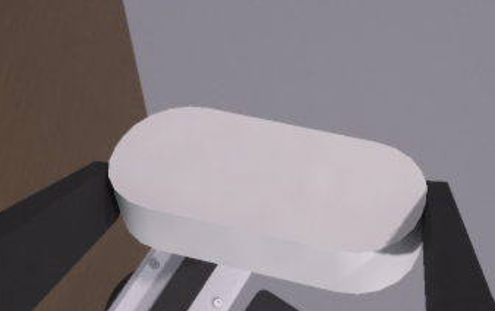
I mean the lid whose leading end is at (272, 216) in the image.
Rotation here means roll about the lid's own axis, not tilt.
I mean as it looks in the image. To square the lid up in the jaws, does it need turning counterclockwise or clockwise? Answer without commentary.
counterclockwise
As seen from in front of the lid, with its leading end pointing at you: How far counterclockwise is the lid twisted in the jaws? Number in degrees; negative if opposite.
+12.1
